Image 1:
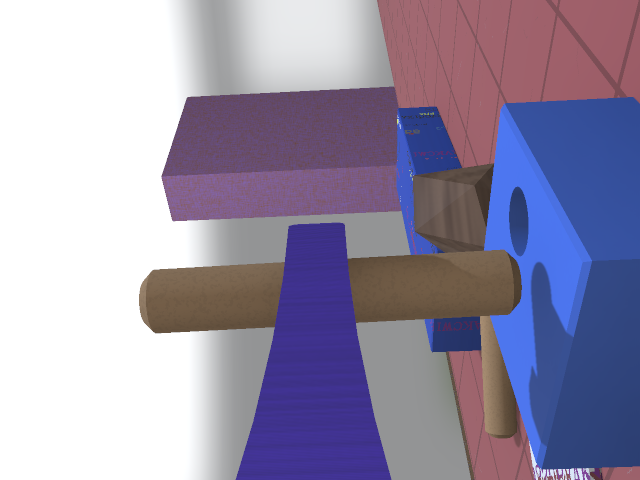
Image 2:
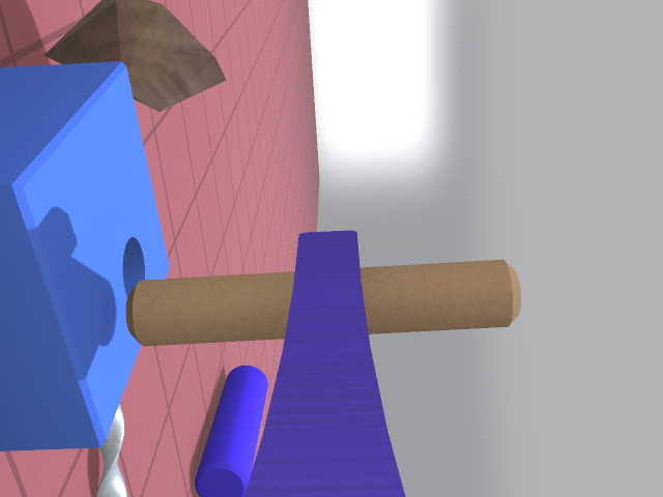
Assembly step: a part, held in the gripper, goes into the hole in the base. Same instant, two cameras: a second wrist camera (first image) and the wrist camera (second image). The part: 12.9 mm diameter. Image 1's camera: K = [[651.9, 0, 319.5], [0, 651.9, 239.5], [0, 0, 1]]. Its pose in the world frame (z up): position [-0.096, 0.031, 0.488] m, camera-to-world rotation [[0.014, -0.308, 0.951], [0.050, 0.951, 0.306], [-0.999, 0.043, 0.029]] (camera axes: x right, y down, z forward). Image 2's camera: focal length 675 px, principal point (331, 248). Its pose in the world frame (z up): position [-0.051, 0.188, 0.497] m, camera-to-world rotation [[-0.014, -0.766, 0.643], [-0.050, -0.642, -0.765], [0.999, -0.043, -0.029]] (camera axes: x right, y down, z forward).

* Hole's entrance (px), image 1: (518, 221)
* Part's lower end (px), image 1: (515, 281)
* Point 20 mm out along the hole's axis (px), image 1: (426, 225)
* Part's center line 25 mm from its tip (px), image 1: (388, 288)
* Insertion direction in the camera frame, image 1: [1.00, -0.04, -0.03]
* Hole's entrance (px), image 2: (134, 271)
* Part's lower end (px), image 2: (133, 313)
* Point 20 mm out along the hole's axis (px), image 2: (225, 267)
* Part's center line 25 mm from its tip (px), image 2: (260, 306)
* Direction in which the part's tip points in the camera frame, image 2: [-1.00, 0.06, 0.04]
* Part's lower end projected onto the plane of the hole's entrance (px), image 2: (109, 314)
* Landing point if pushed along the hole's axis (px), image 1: (539, 280)
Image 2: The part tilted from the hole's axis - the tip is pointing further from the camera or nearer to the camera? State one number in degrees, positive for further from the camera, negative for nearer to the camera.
+1
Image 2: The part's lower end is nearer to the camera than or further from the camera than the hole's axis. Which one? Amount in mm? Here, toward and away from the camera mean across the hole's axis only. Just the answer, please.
15.7 mm nearer
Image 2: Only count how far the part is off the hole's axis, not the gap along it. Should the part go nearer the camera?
No
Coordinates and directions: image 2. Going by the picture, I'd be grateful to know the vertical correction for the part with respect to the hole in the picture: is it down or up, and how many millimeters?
Up, 8.6 mm
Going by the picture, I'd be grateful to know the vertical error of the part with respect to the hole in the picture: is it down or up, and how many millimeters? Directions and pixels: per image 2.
Down, 8.6 mm
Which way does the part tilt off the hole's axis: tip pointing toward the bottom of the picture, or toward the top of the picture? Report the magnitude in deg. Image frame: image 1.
1° up
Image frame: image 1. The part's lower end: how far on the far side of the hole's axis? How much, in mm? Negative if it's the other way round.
-13.0
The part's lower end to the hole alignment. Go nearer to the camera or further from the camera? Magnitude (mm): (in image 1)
13.0 mm further
